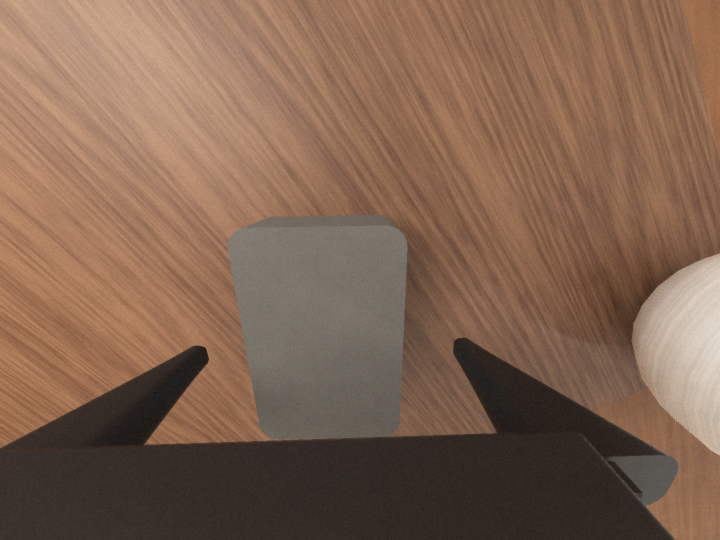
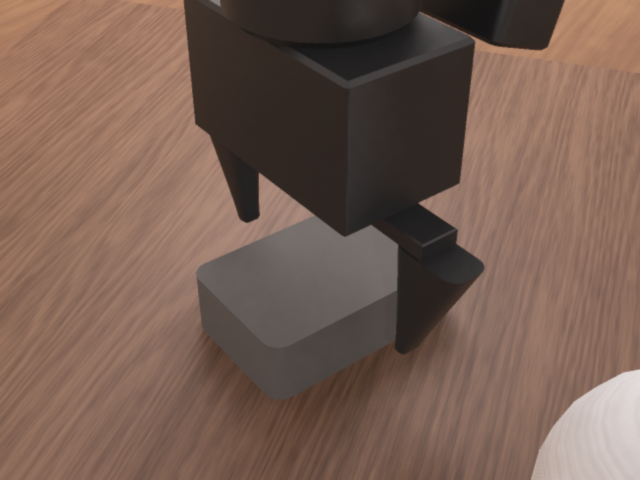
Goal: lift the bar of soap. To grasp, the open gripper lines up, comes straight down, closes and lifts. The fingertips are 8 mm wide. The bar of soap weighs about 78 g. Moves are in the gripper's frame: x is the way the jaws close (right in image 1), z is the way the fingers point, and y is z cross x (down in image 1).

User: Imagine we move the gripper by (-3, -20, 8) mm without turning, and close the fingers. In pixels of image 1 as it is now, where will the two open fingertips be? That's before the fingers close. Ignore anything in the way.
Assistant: (198, 292) and (440, 285)

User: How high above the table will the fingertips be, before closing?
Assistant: 13 mm

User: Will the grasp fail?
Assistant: No.
